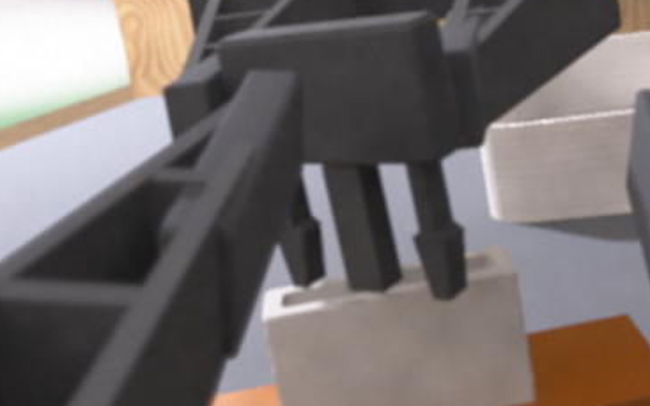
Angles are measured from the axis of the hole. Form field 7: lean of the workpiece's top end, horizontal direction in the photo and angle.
Left, 2°

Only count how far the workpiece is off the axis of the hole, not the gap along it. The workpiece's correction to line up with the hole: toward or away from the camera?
Away

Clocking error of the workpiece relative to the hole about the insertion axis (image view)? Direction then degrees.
CW 40 deg

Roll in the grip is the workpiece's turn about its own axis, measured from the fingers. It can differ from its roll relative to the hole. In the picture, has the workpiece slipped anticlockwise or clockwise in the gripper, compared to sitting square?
clockwise

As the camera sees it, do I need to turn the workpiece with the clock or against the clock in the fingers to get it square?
against

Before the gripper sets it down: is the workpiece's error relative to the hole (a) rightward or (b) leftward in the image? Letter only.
b
